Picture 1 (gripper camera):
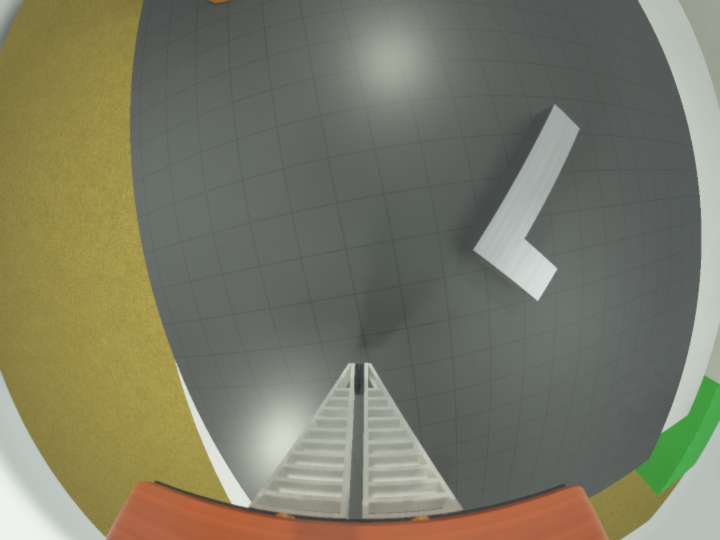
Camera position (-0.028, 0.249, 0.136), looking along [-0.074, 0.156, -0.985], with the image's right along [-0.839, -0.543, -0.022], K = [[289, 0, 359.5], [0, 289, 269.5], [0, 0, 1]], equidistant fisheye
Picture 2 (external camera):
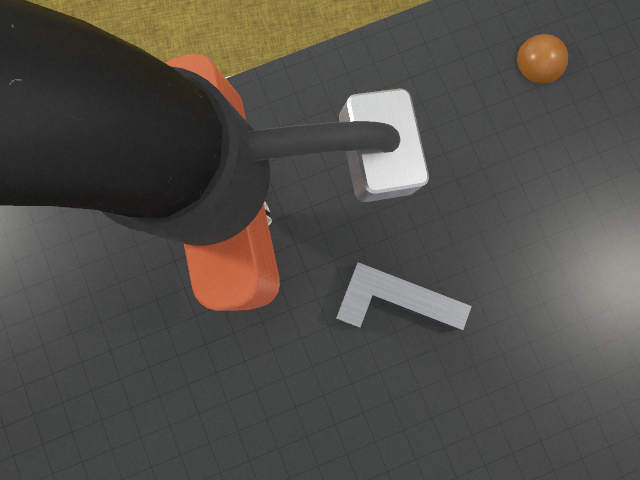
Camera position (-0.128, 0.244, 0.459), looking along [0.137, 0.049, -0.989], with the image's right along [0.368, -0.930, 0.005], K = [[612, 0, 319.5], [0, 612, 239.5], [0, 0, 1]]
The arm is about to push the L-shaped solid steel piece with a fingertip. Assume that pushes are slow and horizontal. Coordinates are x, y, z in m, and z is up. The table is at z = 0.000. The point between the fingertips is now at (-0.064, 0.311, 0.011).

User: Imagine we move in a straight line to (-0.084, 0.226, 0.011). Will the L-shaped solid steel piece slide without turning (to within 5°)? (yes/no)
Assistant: yes
